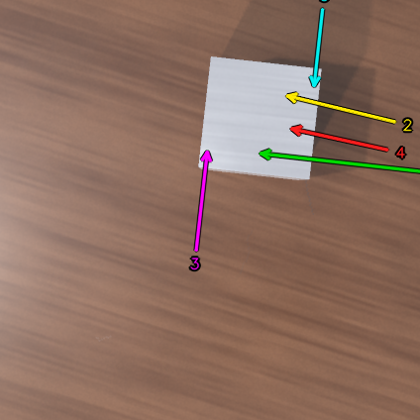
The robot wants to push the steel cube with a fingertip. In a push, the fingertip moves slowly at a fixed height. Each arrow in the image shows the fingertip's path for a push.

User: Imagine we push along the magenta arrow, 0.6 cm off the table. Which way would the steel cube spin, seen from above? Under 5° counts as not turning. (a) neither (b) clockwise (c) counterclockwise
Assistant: b
